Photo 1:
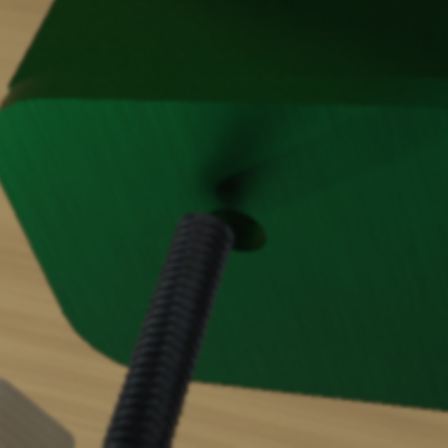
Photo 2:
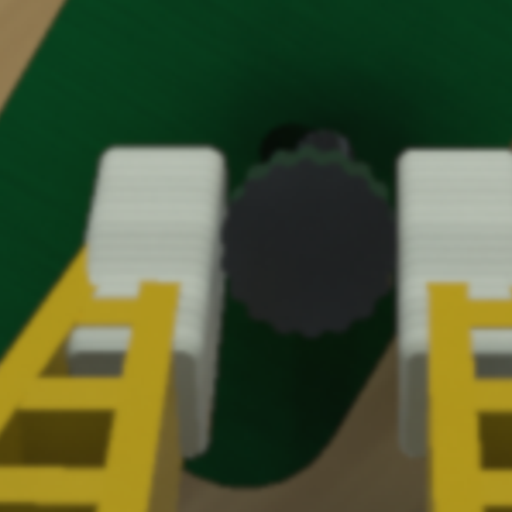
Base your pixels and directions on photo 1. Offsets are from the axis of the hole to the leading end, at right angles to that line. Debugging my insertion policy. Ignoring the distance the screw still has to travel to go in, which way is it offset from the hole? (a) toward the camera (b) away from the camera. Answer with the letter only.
a
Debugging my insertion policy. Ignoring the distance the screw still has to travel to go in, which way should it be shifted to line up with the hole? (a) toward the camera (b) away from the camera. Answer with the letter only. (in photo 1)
b
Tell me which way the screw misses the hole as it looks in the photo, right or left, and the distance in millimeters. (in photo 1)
Left, 3 millimeters
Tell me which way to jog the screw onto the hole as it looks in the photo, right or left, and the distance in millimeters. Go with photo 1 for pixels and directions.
Right, 3 millimeters
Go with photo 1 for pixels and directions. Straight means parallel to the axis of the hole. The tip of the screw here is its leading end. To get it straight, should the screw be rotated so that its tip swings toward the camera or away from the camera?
Toward the camera
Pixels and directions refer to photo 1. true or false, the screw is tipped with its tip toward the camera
false
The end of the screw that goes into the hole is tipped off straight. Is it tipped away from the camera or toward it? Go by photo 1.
away
